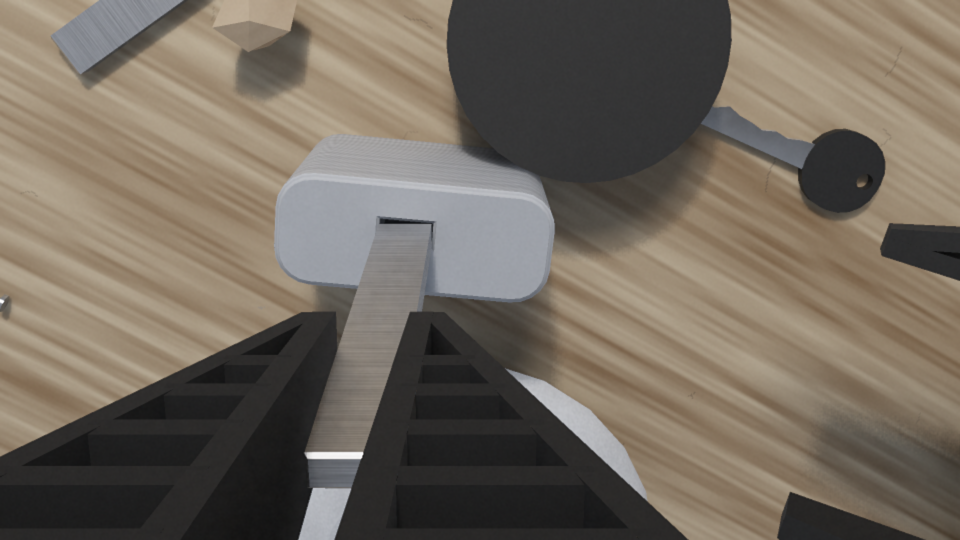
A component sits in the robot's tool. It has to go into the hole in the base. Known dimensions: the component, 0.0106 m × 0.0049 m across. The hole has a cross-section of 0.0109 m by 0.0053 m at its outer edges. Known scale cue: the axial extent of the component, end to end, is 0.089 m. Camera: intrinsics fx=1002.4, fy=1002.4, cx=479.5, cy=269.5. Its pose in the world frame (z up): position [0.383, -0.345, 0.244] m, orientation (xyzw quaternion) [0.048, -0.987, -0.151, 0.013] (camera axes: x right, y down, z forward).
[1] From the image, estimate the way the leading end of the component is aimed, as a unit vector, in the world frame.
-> [-0.01, -0.06, -1.00]
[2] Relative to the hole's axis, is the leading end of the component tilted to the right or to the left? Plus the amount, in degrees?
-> Right, 0.2 degrees
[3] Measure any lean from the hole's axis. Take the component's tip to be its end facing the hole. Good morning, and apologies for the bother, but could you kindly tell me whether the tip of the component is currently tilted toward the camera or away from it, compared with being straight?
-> Toward
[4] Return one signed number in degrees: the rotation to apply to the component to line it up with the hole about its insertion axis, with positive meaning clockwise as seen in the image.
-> 5.6
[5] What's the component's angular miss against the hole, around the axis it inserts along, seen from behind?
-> 5.6 degrees counterclockwise
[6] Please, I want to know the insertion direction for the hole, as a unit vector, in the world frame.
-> [0.00, 0.00, -1.00]
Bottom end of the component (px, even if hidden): (405, 234)
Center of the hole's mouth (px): (405, 234)
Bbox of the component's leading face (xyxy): [381, 225, 429, 243]
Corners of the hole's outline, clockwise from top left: (379, 219), (433, 224), (431, 249), (377, 244)
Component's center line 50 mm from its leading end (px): (381, 337)
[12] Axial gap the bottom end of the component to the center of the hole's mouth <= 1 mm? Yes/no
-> Yes
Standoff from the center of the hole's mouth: 0 mm
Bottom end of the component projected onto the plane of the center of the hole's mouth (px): (405, 234)
